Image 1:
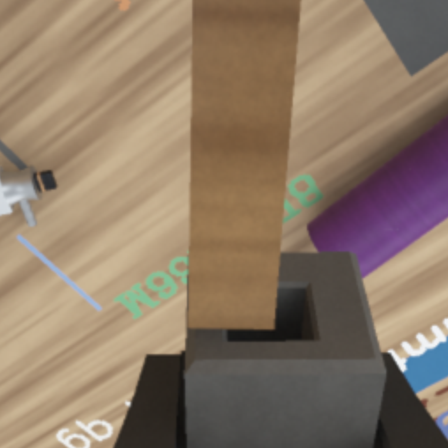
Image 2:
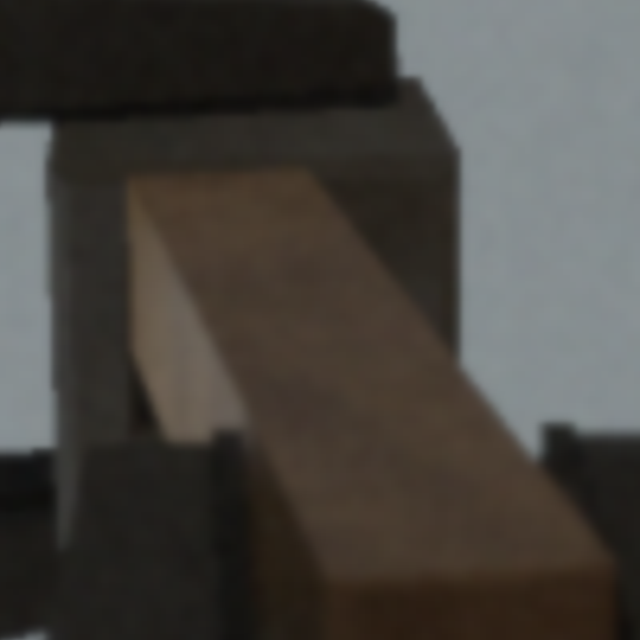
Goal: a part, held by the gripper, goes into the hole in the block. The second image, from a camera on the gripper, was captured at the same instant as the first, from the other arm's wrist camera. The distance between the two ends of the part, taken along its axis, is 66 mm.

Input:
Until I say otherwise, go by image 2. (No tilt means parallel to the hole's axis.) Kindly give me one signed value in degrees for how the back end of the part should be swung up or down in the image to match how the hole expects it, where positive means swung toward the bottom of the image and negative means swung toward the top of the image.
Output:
-1.5°
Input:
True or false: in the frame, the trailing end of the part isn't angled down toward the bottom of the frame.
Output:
False
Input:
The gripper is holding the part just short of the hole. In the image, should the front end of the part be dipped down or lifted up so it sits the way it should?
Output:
down
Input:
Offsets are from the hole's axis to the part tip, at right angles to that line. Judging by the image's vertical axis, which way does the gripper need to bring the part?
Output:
Down
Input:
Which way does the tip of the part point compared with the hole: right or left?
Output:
Left
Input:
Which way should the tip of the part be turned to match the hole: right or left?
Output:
Right
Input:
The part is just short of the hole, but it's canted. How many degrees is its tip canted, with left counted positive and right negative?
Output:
+6.8°
